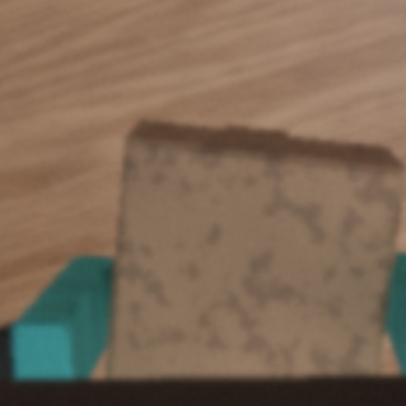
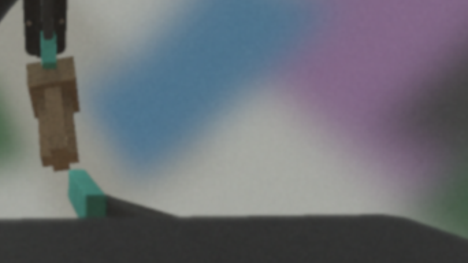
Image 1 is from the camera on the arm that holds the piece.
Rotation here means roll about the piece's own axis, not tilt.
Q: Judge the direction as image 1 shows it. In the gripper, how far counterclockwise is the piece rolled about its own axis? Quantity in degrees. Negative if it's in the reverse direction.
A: -7
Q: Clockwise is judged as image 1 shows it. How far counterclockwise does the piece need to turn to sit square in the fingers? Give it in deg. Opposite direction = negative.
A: 7
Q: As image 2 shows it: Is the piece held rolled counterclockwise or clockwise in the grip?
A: counterclockwise
